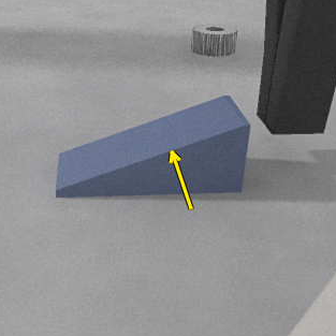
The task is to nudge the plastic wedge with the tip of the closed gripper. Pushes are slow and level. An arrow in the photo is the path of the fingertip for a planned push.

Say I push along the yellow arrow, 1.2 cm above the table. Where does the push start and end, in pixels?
From (190, 208) to (172, 152)

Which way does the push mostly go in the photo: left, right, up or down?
up

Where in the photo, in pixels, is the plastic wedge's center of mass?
(169, 153)

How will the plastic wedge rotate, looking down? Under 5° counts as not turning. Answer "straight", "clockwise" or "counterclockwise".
straight
